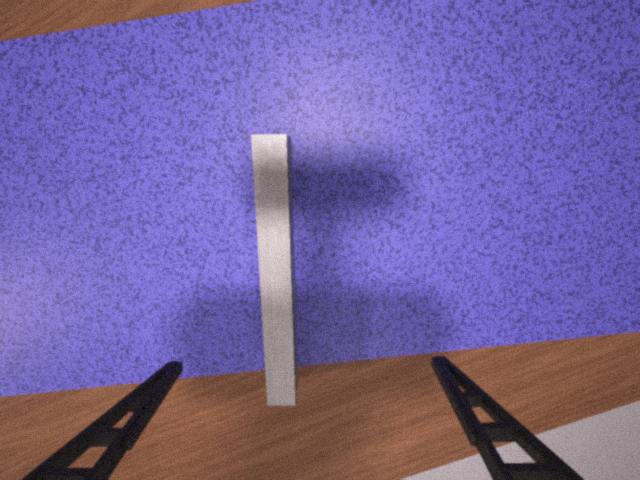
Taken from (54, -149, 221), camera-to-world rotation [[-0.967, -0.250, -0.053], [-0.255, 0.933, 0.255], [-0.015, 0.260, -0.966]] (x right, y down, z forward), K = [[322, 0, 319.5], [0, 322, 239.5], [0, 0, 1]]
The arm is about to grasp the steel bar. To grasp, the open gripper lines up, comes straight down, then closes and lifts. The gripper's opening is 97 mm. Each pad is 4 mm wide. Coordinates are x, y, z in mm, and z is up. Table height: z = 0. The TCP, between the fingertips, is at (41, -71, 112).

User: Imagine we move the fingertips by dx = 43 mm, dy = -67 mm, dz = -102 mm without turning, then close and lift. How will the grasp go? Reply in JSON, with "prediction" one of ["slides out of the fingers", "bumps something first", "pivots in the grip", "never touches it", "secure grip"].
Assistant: {"prediction": "pivots in the grip"}

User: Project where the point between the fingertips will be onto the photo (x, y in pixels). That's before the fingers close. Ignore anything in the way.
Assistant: (275, 158)

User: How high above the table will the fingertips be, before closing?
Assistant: 10 mm

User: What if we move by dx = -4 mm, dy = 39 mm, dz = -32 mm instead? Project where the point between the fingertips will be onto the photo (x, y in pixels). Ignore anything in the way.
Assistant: (299, 388)

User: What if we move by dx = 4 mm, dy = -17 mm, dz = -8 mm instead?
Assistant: (307, 312)

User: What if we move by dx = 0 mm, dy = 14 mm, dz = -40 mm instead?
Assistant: (303, 336)

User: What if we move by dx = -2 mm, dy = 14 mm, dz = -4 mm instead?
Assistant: (302, 385)

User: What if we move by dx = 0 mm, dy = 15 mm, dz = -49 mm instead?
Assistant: (304, 329)

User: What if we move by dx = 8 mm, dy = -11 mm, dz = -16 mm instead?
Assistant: (295, 313)
